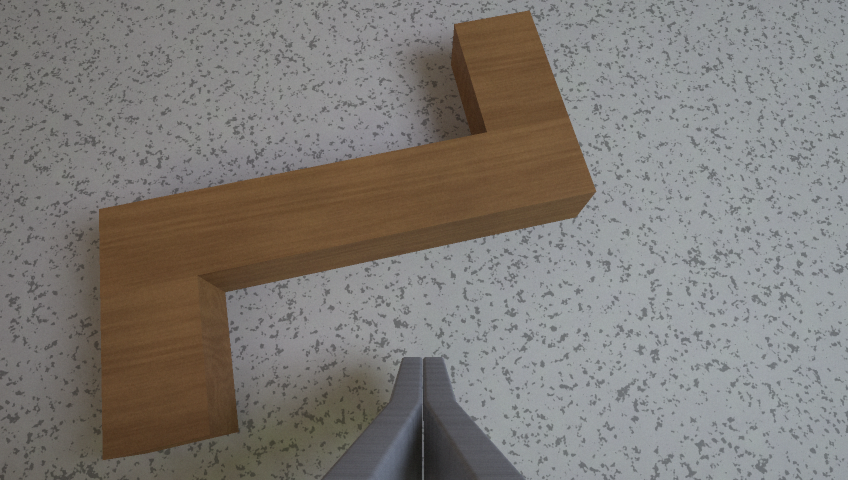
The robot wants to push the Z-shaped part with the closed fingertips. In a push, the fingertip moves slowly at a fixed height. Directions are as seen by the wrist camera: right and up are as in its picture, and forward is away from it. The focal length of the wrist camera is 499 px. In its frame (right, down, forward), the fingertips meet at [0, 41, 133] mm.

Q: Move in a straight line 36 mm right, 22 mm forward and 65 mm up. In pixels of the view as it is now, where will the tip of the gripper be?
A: [539, 163]

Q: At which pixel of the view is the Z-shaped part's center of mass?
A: [354, 213]

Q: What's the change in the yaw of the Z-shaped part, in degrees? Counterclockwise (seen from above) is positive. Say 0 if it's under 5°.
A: 13

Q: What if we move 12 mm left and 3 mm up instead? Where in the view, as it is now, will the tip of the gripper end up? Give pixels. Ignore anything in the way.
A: [377, 381]
